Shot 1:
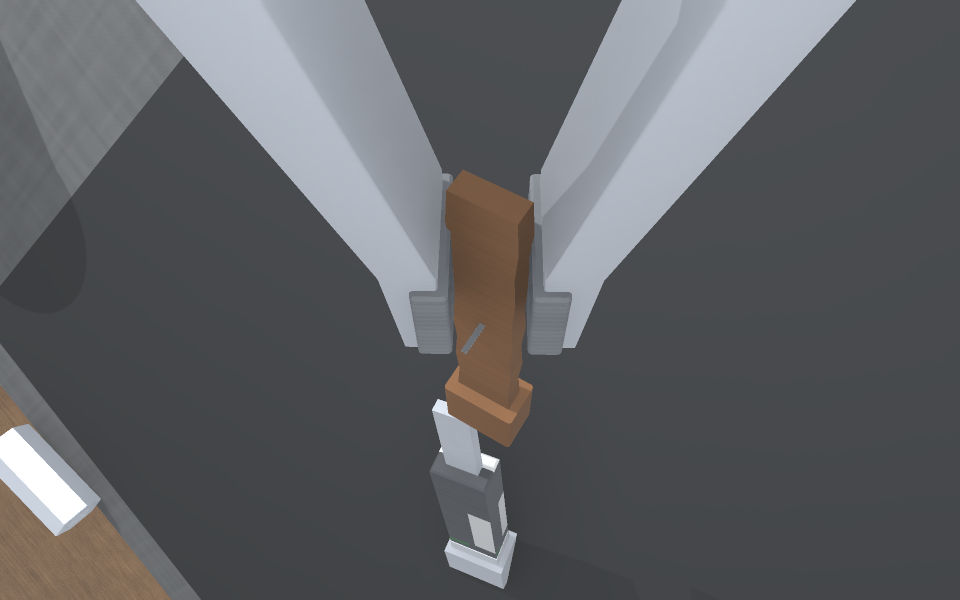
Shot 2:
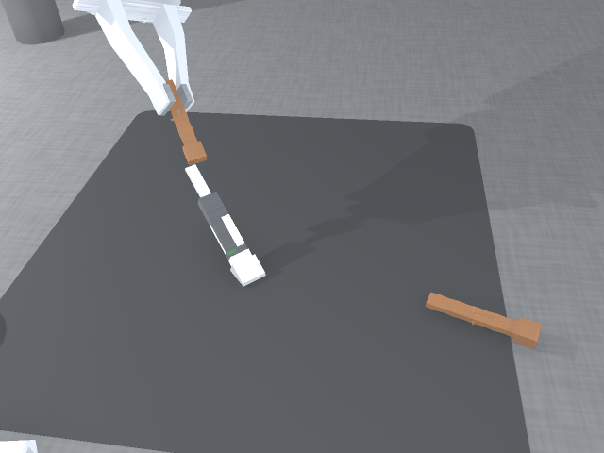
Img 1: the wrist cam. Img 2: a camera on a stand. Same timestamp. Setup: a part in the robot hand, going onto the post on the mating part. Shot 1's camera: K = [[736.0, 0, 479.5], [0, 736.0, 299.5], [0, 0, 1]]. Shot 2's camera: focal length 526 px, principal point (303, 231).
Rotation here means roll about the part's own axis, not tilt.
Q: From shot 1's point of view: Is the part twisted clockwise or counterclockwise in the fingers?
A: Clockwise
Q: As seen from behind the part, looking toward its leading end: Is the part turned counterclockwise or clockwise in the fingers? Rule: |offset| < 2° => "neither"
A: Clockwise
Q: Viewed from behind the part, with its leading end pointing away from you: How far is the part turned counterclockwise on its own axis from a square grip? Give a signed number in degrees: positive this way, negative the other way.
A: -30
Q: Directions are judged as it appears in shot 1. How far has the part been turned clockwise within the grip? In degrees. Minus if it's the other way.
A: 30
